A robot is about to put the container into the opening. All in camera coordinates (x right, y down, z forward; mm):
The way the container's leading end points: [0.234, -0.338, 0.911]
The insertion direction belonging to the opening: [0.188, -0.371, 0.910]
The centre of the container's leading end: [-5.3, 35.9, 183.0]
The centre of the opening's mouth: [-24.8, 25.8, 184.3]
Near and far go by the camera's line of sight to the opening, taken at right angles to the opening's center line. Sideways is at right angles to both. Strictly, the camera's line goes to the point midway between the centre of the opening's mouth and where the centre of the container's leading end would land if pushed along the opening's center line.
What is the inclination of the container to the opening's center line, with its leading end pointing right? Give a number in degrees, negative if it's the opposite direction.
3.2

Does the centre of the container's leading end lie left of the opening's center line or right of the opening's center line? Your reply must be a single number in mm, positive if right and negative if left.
22.0

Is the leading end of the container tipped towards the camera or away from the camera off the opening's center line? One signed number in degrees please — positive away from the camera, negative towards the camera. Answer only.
0.5
